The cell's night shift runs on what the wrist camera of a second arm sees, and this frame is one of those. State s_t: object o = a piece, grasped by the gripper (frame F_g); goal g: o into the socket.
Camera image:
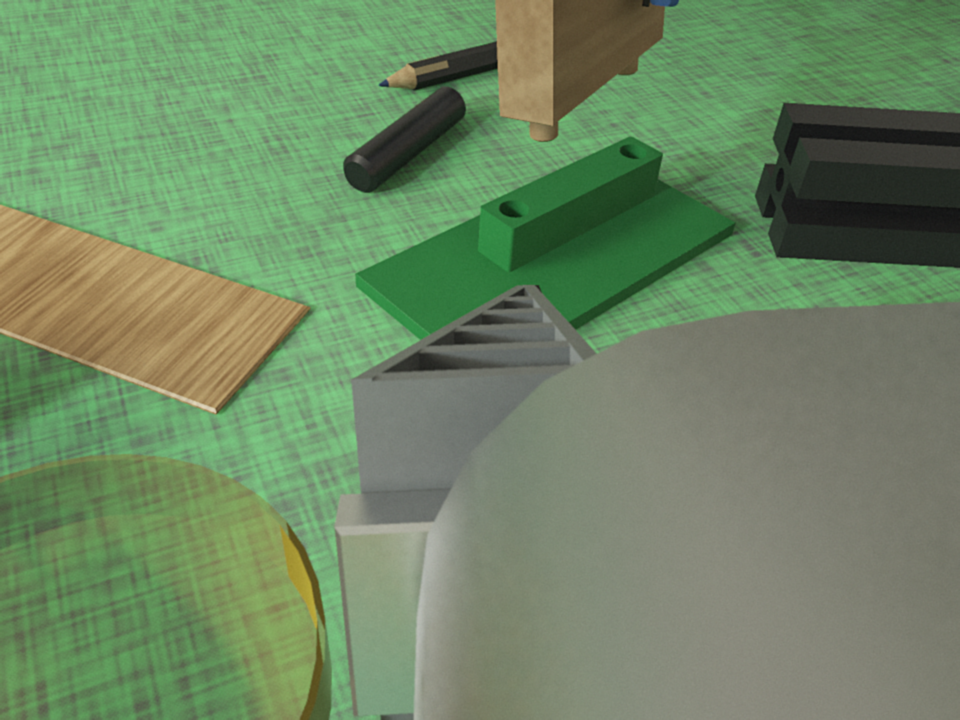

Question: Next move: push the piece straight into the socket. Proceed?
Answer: Not yet. Tilt the piece's top 6.7° right and 5.1° closer to the camera, pivoting on its leading end. Twist it 16.9° clockwise, as seen from its top. Then push it straight in.
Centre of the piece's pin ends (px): (587, 102)
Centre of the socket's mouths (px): (576, 178)
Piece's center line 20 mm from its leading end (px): (589, 18)
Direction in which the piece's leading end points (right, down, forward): [0.05, 0.79, 0.61]

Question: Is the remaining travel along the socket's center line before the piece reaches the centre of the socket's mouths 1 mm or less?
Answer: No
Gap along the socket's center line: 21.7 mm
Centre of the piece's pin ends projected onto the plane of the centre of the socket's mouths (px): (576, 179)
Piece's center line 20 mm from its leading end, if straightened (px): (599, 21)
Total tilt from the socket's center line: 8.4°
